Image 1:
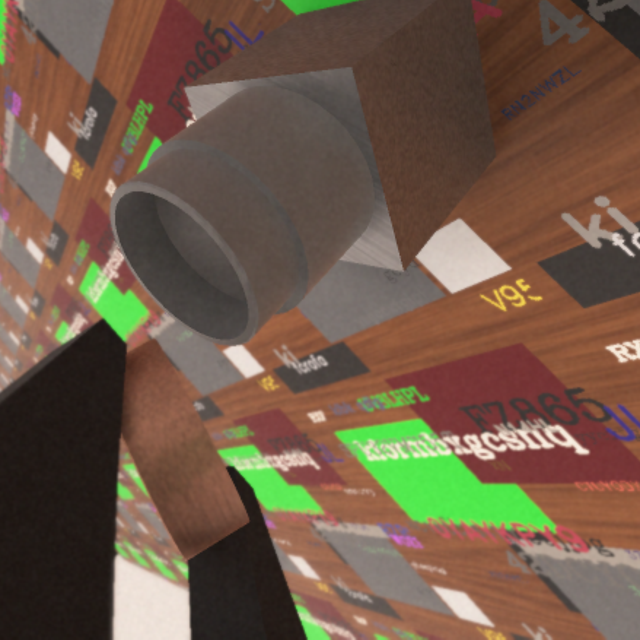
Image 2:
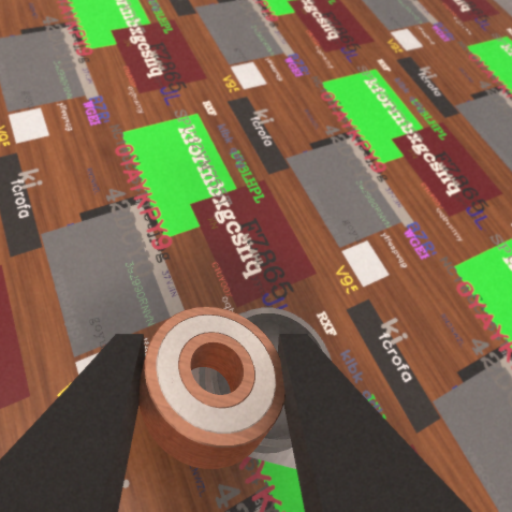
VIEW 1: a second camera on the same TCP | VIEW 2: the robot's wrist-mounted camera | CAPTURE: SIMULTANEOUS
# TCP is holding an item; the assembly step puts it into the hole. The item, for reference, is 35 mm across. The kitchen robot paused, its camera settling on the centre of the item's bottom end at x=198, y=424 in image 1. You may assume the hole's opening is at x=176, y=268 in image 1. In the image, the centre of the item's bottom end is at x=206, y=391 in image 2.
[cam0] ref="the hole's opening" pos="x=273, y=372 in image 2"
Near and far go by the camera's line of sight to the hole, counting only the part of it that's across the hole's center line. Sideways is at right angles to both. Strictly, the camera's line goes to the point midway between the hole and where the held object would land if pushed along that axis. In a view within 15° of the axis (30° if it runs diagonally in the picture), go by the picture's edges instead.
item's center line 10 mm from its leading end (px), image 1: x=150, y=452
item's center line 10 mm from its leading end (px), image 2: x=215, y=371
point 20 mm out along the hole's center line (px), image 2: x=294, y=363
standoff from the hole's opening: 16 mm
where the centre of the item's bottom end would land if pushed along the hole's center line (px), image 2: x=198, y=395
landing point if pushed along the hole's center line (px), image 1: x=252, y=364

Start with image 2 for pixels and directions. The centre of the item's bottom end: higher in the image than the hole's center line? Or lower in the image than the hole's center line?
lower

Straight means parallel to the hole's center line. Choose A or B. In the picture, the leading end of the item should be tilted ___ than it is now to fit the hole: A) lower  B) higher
B

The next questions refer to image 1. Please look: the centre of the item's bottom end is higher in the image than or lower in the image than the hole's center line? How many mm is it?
lower, 24 mm
